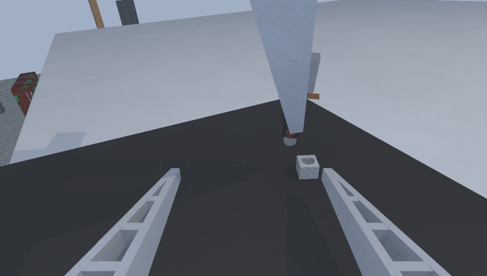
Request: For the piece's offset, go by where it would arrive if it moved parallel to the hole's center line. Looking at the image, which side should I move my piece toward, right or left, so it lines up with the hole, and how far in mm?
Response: Right, 9.9 mm

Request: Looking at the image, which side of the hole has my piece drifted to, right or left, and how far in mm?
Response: Left, 9.9 mm

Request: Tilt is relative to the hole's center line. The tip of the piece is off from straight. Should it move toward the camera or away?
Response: toward

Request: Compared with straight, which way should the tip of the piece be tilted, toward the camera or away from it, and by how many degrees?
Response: Toward the camera, 18.7°

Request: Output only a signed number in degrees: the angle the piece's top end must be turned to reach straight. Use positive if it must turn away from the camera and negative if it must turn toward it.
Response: 18.7
